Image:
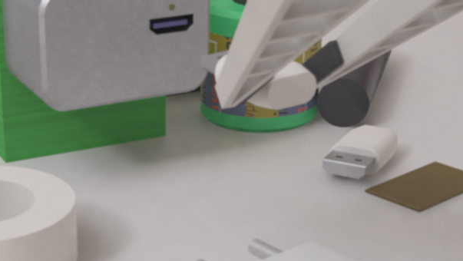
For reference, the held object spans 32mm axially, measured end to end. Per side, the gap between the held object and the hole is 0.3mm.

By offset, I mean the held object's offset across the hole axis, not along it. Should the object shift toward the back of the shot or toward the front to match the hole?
Toward the back
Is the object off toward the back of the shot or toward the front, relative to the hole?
Toward the front
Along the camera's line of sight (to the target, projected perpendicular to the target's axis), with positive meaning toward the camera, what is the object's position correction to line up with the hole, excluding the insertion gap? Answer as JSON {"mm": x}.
{"mm": -3.3}
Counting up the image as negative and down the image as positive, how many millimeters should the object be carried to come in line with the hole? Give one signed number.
-1.9 mm
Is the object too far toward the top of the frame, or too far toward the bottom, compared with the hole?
Too far toward the bottom
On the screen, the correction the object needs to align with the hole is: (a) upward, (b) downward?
(a) upward
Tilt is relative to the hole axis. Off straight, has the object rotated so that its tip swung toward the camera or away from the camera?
Toward the camera
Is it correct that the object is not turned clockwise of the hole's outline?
Yes
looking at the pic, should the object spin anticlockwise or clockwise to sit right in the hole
clockwise
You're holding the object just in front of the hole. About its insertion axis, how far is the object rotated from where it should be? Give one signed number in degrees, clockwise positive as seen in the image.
-3.0°
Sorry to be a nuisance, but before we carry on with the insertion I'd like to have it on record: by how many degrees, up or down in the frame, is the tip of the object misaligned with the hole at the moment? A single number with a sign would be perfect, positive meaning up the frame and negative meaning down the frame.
-2.0°
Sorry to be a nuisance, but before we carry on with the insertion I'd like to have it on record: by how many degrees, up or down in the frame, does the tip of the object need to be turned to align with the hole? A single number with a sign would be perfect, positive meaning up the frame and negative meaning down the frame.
+2.0°
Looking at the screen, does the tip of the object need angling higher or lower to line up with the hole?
Higher
